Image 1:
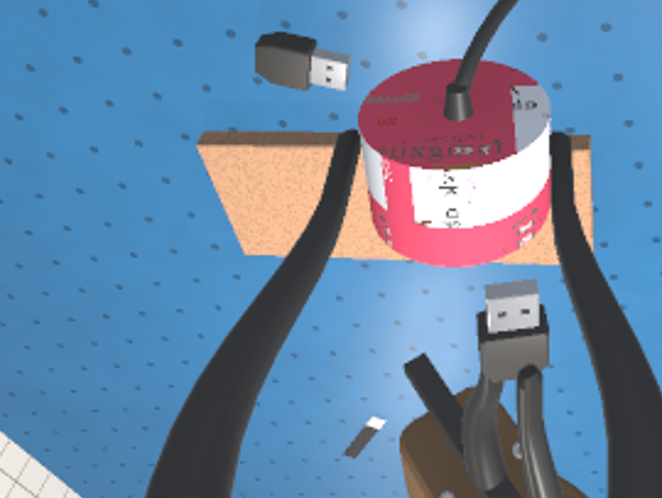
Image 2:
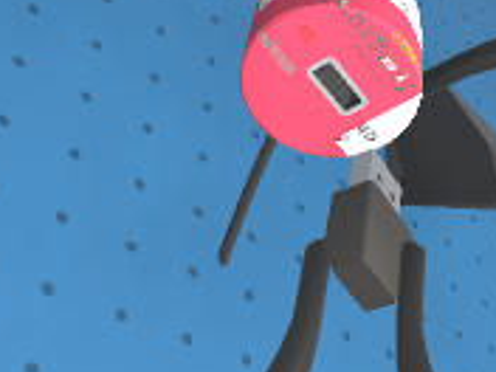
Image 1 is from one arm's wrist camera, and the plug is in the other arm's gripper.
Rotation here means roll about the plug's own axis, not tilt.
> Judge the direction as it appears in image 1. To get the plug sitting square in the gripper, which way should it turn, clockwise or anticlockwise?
anticlockwise
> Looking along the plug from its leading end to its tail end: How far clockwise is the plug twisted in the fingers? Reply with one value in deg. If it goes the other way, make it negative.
26
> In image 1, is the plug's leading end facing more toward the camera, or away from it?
toward
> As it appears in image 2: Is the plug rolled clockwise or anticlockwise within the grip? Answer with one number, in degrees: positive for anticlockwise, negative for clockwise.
26
